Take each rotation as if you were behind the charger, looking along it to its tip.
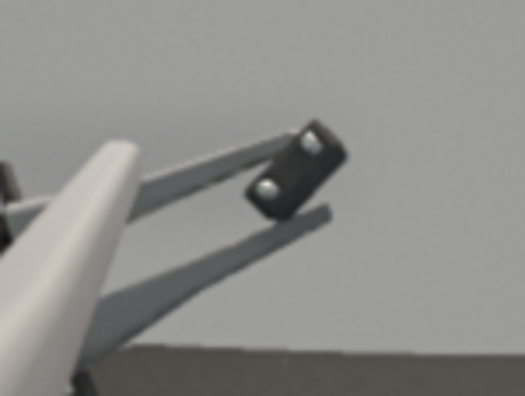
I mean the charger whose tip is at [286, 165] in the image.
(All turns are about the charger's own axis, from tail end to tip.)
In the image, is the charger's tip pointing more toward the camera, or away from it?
toward

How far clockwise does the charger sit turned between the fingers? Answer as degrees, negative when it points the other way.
23
